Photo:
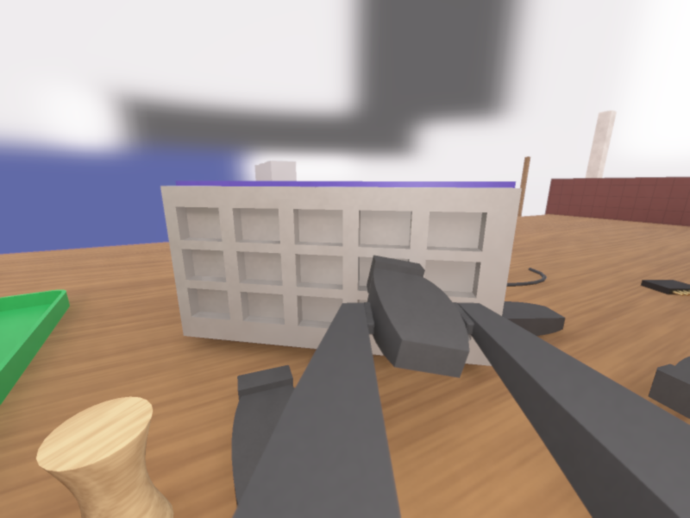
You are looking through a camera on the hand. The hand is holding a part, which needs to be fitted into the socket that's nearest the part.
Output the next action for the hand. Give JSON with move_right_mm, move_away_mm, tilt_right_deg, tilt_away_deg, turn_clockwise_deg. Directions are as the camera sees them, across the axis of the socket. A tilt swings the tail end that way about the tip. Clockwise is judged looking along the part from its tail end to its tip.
{"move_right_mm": -4.6, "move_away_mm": 1.8, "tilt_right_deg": -10, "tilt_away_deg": -2, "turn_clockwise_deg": -11}
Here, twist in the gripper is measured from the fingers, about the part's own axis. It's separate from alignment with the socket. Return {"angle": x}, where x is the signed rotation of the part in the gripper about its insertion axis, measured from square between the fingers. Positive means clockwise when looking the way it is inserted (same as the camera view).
{"angle": 11.0}
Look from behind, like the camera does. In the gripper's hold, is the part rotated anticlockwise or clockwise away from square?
It's rotated clockwise by 11.0 degrees.
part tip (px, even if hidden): (392, 273)
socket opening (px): (382, 275)
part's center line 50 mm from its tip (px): (417, 329)
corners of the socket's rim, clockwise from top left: (358, 256), (409, 258), (407, 293), (357, 290)
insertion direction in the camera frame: [0.17, -0.25, 0.95]
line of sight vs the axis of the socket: 17.8°
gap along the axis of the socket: 0.20 cm
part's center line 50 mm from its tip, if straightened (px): (391, 321)
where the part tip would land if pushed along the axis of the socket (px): (392, 272)
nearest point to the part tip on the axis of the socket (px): (382, 276)
